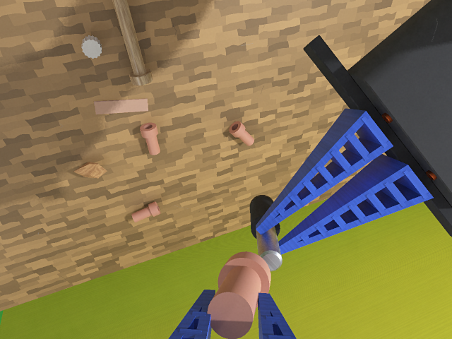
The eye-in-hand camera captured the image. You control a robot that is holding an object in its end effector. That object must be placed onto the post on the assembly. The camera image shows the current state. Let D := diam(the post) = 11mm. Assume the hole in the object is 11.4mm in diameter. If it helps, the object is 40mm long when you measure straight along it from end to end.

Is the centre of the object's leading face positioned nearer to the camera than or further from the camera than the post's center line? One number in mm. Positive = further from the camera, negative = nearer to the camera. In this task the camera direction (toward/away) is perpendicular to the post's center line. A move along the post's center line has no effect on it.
1.4
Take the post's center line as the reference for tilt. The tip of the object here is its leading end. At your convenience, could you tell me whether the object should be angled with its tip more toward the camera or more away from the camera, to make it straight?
Toward
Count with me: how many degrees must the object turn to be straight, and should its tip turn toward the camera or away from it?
16 degrees, toward the camera.
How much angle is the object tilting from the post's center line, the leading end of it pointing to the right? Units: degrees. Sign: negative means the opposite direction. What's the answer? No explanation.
7
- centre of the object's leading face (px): (246, 275)
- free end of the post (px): (270, 262)
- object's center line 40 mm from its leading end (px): (229, 315)
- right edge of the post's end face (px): (280, 261)
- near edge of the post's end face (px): (270, 253)
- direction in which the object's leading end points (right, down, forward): [0.20, 0.02, 0.98]
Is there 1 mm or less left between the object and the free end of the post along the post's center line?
no
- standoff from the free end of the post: 7.5 mm
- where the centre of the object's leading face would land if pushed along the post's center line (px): (246, 266)
